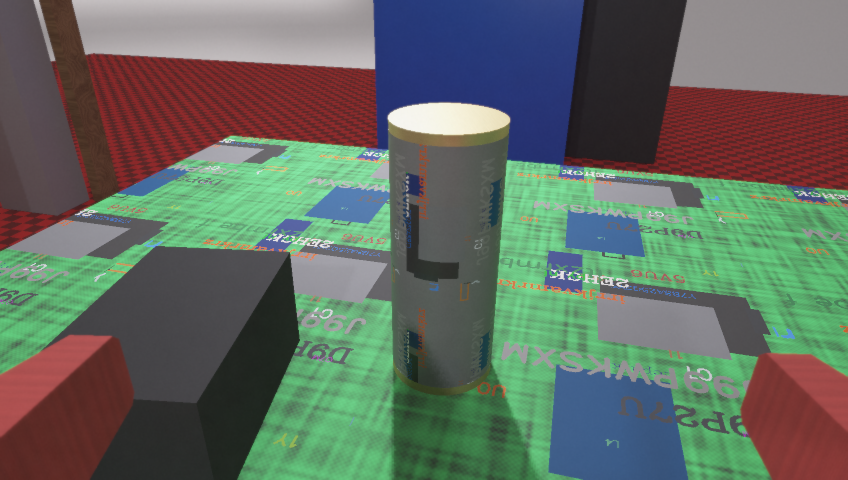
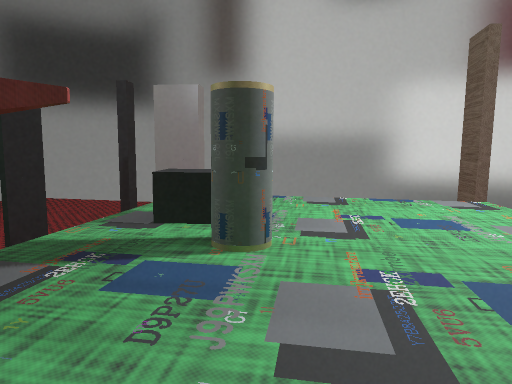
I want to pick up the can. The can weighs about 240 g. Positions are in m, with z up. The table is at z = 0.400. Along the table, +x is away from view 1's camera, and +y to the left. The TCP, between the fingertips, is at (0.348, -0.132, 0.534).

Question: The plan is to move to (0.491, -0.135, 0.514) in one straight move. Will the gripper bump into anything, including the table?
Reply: No.

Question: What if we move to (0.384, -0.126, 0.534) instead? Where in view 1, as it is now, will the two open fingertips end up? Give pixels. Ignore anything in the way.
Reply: (173, 264) and (640, 275)

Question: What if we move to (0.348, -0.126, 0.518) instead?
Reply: (112, 434) and (690, 451)

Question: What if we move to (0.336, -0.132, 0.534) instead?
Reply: (86, 421) and (794, 442)

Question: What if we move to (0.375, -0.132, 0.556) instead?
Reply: (164, 186) and (709, 197)
